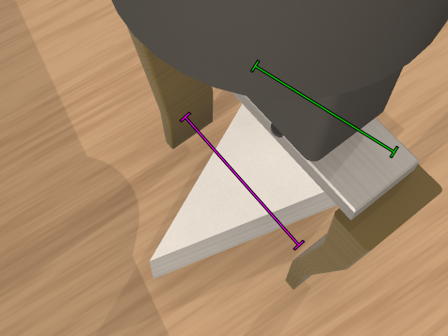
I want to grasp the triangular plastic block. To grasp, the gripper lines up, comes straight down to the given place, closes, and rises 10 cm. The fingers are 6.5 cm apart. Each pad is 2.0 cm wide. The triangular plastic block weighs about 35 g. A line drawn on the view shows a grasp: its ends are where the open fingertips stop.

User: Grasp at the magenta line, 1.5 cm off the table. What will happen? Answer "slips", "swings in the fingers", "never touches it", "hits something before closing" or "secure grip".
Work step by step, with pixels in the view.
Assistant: Open fingertips: (185, 117) and (298, 245)
Way in: clear.
The fingers overlap it by 0.6 cm from their tips.
Width at the pads: 3.8 cm
Once gripped, the pads press on it about 20° from head-on.
Weight: about 35 g
Center of mass: (249, 186), 0.2 cm horizontally from the middle of where it's gripped
The pads can hold that.
Answer: secure grip
